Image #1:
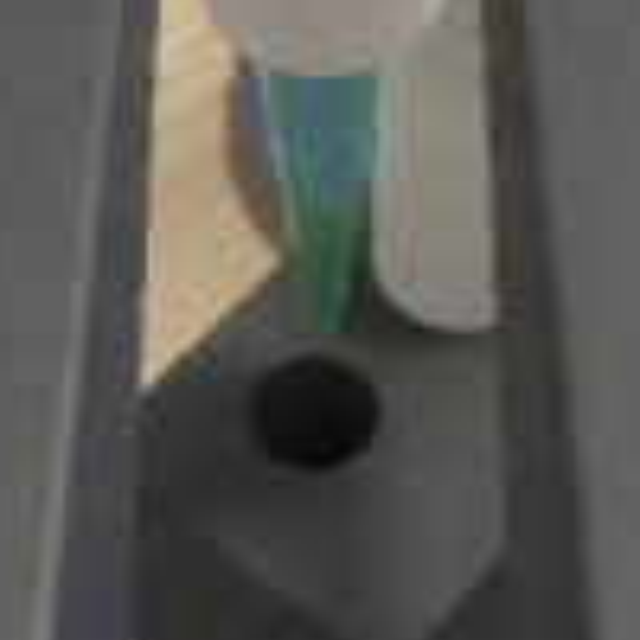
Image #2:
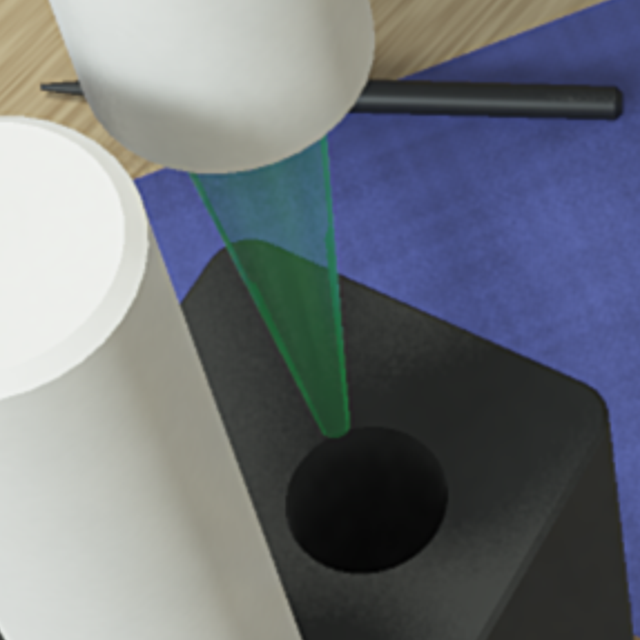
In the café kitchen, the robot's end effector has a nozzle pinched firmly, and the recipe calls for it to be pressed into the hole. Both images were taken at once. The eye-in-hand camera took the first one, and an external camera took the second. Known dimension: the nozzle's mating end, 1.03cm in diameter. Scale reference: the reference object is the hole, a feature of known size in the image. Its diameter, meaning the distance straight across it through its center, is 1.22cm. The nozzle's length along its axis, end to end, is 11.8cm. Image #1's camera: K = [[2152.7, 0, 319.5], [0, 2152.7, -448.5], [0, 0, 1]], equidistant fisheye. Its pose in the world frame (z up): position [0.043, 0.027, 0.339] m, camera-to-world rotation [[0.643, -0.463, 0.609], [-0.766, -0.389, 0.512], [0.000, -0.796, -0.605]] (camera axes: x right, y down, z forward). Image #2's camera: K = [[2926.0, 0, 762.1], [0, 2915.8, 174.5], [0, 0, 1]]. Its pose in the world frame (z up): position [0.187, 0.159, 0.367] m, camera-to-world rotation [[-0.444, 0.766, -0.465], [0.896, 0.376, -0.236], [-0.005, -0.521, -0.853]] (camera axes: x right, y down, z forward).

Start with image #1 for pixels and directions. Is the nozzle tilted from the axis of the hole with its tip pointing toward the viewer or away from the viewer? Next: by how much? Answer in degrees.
away, 1 degree

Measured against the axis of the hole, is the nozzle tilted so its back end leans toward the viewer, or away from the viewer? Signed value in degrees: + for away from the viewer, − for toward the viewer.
-1

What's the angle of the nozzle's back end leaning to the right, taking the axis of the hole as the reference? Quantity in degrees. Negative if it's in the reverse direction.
0

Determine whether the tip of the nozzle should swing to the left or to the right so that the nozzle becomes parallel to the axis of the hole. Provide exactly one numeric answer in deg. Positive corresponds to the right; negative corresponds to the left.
0

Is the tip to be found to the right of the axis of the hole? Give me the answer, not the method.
yes

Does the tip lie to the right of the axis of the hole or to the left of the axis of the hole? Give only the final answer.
right

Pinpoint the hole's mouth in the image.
(313, 412)

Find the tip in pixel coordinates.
(321, 338)

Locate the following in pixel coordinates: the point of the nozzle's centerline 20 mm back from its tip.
(321, 206)

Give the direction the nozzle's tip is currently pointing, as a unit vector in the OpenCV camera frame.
[0.00, 0.79, 0.61]

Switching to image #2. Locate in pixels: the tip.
(334, 425)

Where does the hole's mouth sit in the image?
(366, 499)

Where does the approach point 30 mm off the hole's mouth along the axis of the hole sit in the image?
(311, 305)

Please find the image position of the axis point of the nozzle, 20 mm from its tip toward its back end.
(294, 285)

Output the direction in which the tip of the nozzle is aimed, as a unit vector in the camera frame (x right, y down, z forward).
[0.01, 0.53, 0.85]

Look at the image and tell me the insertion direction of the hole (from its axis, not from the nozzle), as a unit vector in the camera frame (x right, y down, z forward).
[0.01, 0.52, 0.85]

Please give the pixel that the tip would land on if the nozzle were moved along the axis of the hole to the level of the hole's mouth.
(357, 501)

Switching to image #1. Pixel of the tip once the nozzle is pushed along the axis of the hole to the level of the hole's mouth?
(321, 412)

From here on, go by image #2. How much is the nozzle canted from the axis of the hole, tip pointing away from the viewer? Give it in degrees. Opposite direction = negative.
0
